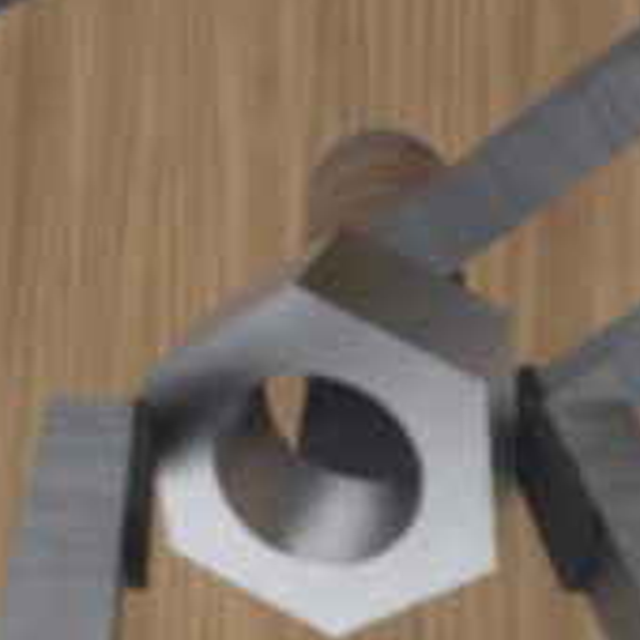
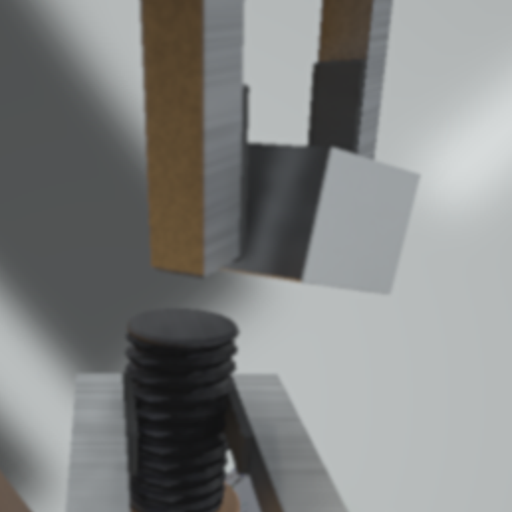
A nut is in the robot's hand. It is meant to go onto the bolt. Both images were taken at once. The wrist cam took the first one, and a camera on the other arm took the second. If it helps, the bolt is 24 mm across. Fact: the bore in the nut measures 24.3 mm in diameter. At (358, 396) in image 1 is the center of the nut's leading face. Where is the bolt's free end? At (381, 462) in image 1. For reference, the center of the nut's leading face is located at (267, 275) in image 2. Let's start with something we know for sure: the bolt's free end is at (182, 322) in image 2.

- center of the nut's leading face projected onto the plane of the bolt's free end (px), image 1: (359, 357)
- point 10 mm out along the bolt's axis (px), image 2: (184, 275)
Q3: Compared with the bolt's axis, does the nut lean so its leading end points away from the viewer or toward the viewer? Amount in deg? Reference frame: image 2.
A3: toward, 11°
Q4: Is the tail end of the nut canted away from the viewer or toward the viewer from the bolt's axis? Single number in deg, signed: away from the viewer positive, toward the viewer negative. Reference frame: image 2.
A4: 11
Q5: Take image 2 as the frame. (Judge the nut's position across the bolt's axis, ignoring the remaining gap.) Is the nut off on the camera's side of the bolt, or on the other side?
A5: the camera's side
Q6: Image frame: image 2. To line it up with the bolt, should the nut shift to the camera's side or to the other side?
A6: the other side
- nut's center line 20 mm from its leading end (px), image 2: (289, 166)
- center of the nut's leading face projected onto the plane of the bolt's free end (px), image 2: (261, 333)
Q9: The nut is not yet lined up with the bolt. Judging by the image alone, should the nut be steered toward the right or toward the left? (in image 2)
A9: Toward the left
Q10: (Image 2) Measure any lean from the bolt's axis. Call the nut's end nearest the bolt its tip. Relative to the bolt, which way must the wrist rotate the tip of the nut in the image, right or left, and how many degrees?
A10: Right, 7 degrees
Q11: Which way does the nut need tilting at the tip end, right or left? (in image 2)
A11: Right
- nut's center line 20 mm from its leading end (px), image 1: (316, 471)
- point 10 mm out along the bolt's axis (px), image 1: (381, 500)
